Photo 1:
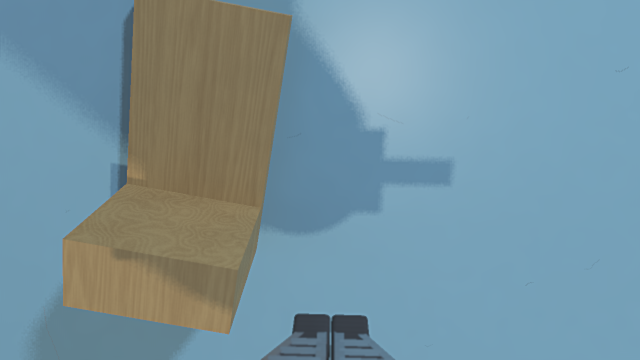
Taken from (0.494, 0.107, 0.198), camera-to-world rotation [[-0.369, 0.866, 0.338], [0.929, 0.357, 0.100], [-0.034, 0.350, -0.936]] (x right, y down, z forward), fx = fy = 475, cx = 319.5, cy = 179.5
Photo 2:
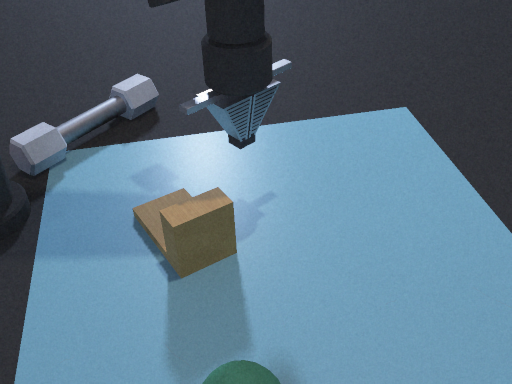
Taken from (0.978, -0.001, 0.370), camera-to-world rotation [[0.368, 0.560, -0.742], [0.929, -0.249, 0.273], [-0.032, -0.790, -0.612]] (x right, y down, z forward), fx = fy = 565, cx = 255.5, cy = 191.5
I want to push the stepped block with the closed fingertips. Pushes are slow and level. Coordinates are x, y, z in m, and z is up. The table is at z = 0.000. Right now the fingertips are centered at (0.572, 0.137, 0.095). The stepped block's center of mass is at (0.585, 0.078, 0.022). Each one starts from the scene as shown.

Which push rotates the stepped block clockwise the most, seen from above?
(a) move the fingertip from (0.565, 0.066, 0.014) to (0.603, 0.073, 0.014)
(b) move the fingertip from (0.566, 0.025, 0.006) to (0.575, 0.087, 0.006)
(b)

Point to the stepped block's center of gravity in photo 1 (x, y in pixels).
(186, 197)
